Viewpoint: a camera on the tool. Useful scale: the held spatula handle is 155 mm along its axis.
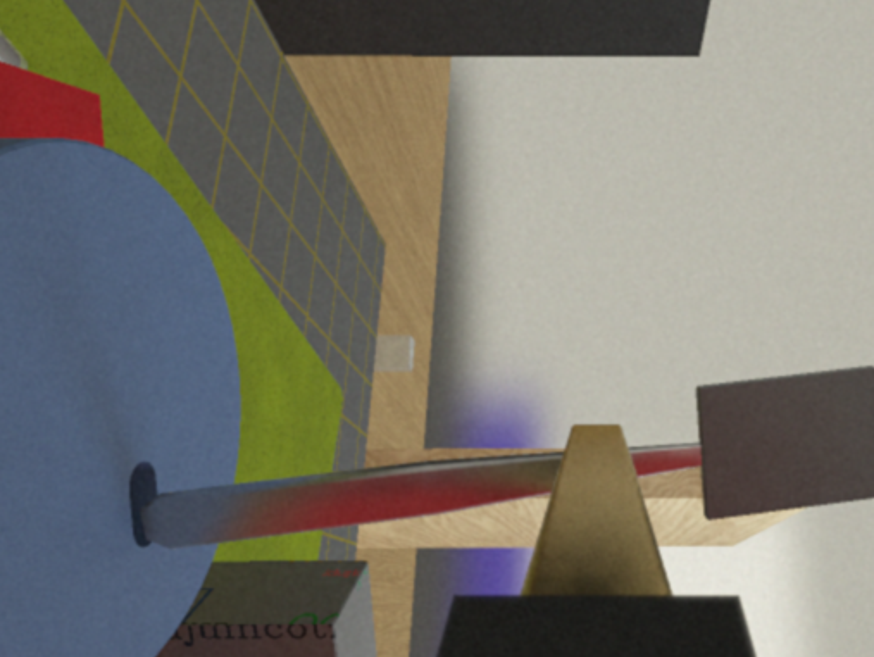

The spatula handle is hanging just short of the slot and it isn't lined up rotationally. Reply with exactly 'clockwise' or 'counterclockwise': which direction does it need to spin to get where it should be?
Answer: clockwise
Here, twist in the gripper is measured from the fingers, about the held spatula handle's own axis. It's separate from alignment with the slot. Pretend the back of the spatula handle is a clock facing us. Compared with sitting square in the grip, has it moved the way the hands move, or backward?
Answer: It has moved the way the hands move, 8°.
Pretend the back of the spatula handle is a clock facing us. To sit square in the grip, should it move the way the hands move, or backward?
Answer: It should move backward, 8°.
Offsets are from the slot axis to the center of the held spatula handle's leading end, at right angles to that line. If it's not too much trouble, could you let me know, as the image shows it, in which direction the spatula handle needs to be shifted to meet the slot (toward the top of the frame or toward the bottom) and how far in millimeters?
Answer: Toward the top of the frame, 3.9 mm
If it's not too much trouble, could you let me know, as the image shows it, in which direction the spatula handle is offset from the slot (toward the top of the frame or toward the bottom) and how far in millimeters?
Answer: Toward the bottom of the frame, 3.9 mm
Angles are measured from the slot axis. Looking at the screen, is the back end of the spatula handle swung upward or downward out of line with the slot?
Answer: upward
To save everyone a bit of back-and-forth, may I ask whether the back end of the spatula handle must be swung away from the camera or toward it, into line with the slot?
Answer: Toward
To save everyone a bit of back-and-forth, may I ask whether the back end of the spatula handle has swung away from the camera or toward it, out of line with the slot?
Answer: Away
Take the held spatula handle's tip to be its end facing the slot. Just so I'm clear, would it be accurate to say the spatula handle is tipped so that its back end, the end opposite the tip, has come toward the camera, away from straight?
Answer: No
